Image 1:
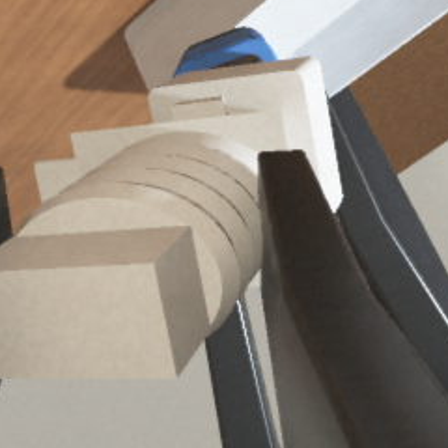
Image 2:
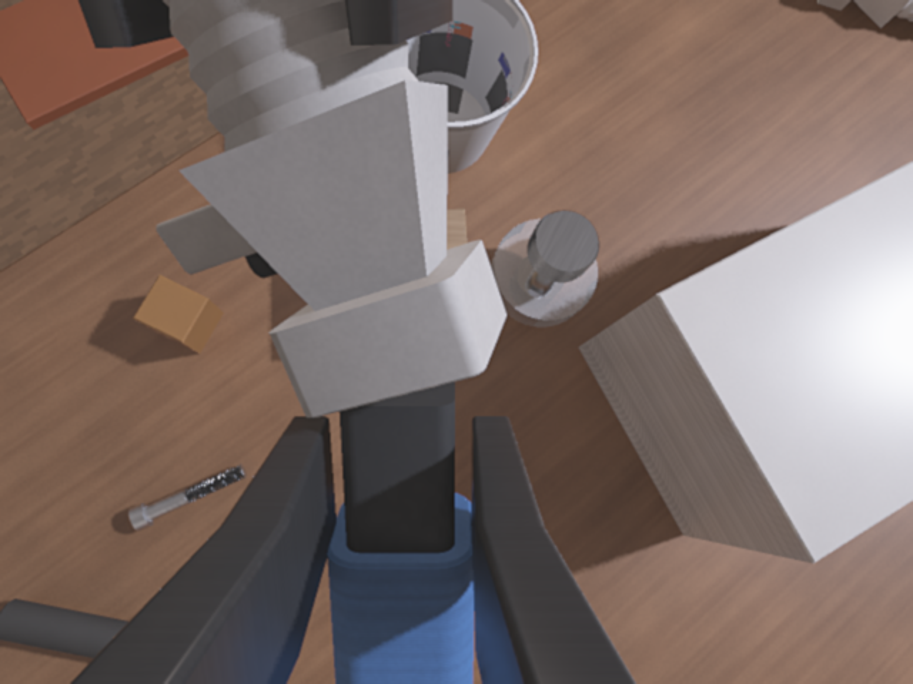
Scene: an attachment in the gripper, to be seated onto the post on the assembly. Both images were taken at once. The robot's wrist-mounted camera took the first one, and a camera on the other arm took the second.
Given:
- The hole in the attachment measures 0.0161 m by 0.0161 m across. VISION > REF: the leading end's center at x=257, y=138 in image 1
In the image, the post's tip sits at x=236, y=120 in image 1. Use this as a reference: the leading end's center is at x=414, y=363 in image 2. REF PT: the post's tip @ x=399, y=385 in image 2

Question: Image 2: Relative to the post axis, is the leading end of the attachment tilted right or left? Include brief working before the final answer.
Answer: Leading end at x=414, y=363
30 mm back along its center line: x=332, y=148
If it were straight, that would be at x=409, y=134
The difference has a component of 78.7 px left
At about 8.05 px/mm, that's 78.7 / 8.05 = 9.8 mm
Its rear end leans asin(9.8 / 30) = 19° that way, so its leading end points right
Answer: Right

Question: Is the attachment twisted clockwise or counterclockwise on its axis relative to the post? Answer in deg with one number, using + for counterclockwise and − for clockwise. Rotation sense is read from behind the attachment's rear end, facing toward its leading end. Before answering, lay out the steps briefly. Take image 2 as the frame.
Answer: Across its leading end, its midline runs from x=335, y=384 to x=498, y=340
Matched to the post, that would run from x=331, y=390 to x=498, y=335
So it's rolled about 11° clockwise
Answer: -11

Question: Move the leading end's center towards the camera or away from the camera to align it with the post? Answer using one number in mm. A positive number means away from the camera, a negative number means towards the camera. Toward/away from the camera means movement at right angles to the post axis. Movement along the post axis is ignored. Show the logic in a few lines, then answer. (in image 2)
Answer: Leading end at x=414, y=363, post at x=399, y=385
Gap along the axis ≈ 4.5 mm
Pushed straight on, it lands at x=414, y=393
Its miss has a component of 8.5 px towards the camera
Scale that way ≈ 2.5 px/mm
Offset = 8.5 / 2.5 = 3.4 mm
Answer: +3.4

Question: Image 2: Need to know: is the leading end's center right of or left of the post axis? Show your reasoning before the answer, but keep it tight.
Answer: Leading end at x=414, y=363, post at x=399, y=385
Gap along the axis ≈ 4.5 mm
Pushed straight on, it lands at x=414, y=393
Its miss has a component of 14.5 px right
Scale that way ≈ 7.1 px/mm
Offset = 14.5 / 7.1 = 2.0 mm
Answer: Right

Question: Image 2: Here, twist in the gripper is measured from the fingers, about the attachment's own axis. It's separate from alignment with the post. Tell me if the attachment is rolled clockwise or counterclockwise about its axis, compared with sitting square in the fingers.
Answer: Counterclockwise
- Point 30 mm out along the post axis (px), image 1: x=240, y=154
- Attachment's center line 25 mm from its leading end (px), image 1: x=207, y=186
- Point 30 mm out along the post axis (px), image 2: x=394, y=170
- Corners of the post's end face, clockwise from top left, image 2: x=352, y=367, x=455, y=367, x=455, y=406, x=335, y=406
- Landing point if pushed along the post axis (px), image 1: x=256, y=133

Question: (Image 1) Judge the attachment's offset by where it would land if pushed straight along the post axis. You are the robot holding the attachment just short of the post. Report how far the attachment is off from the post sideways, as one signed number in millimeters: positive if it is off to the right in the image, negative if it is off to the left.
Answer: +3.3 mm

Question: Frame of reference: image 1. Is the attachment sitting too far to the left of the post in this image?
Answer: No
